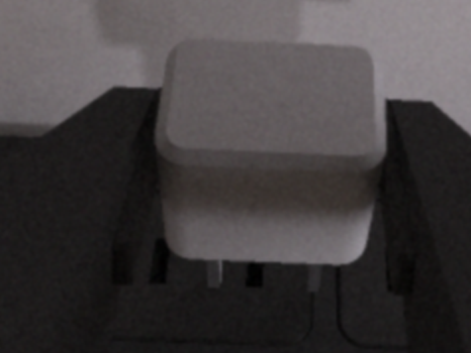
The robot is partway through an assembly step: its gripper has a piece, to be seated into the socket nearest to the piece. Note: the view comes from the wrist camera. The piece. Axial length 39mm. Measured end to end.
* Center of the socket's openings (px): (208,262)
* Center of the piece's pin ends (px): (264,267)
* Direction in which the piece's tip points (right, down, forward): [-0.07, 0.68, 0.73]
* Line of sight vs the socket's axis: 32.9°
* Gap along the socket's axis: 2.8 mm
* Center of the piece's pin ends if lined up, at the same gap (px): (207,250)
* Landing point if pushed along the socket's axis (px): (264,279)

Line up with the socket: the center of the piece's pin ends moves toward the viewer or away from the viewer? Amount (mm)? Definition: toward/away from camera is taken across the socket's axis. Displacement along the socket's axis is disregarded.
2.7 mm away

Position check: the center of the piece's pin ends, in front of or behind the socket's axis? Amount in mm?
2.7 mm in front

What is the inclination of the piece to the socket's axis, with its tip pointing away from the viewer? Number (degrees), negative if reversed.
+7.4

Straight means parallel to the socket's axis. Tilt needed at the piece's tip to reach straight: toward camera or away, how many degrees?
Toward, 7.4°

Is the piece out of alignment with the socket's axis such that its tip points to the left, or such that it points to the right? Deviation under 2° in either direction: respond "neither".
neither

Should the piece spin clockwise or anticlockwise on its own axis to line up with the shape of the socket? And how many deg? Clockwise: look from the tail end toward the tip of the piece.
0.0°
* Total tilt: 7.4°
